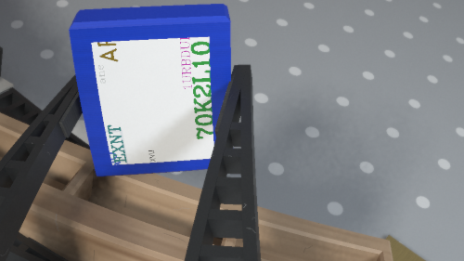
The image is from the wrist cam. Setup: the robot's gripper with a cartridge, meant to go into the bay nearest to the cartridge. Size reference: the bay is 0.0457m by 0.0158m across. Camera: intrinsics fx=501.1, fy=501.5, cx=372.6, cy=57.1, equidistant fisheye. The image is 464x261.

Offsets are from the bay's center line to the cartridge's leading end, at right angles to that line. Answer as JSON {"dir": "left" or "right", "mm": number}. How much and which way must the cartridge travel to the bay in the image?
{"dir": "left", "mm": 1.5}

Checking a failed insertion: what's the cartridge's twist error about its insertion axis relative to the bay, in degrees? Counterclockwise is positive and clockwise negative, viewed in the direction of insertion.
17°

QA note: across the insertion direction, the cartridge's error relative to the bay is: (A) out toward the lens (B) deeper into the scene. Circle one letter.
B

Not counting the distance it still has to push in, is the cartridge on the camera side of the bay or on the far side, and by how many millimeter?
On the far side, 6.5 mm.

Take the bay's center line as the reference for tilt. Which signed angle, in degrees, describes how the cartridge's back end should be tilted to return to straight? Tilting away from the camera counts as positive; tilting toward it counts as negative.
+6°

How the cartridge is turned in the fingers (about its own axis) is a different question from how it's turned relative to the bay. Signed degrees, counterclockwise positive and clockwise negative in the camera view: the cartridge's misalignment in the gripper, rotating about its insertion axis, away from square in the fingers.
17°

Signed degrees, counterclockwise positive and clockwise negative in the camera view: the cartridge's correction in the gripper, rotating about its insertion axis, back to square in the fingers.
-17°

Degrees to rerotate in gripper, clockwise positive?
+17°

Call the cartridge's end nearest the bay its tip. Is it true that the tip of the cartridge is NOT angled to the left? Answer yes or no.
yes

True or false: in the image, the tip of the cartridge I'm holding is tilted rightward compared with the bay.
True
